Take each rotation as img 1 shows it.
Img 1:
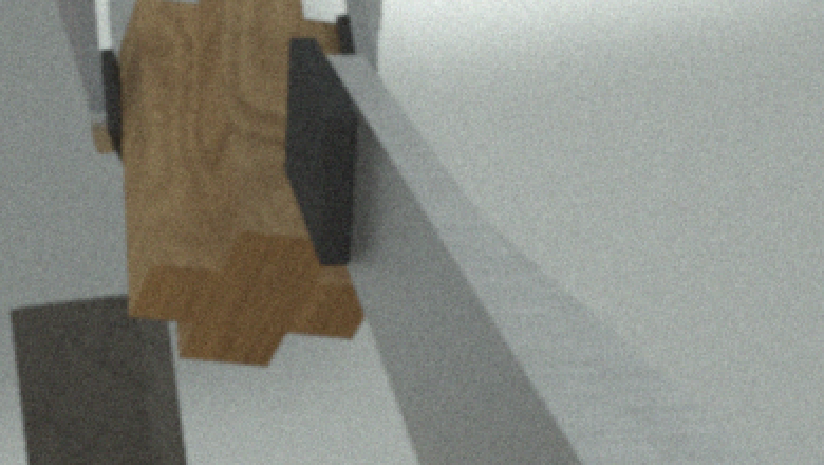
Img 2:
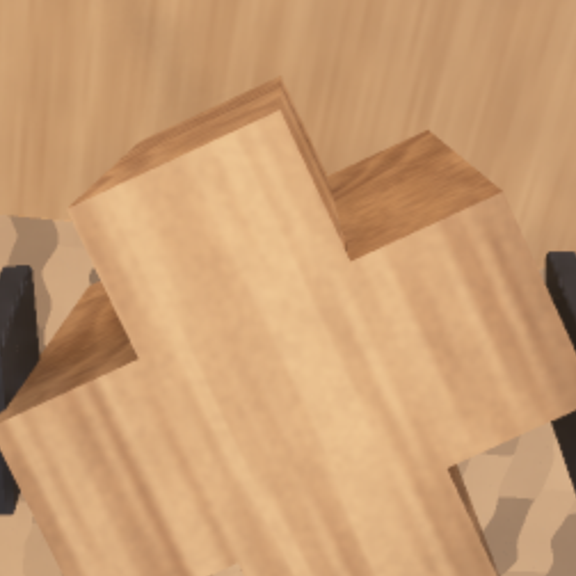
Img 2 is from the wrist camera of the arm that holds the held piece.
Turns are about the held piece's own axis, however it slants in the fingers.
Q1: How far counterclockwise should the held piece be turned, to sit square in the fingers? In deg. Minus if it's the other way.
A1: 23
